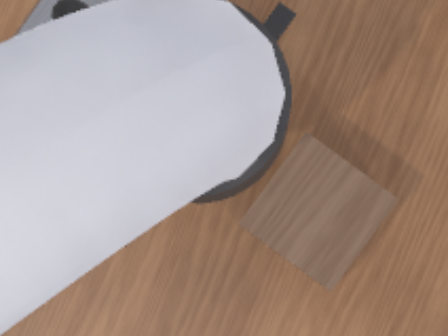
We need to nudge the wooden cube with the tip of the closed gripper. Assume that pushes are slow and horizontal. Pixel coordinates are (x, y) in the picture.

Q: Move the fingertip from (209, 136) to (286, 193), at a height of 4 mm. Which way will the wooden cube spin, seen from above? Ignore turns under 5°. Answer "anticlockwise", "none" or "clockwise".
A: none
